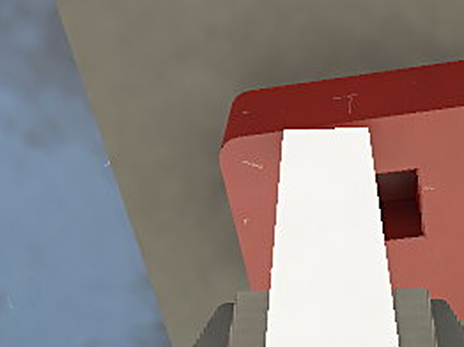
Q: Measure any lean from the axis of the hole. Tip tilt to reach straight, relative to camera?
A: 3° toward the camera.

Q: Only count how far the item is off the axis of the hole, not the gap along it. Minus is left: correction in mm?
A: 11 mm

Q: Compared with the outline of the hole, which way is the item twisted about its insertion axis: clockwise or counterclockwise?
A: It's twisted clockwise.

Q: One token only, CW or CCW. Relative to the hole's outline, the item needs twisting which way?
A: CCW

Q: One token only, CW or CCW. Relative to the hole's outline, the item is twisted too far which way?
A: CW

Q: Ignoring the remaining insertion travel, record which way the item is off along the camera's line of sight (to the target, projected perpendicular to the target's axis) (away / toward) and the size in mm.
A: Toward, 16 mm

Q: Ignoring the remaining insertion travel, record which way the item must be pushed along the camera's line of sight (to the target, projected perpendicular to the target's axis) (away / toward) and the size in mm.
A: Away, 16 mm

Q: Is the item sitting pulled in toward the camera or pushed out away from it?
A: Pulled in toward the camera, 16 mm.
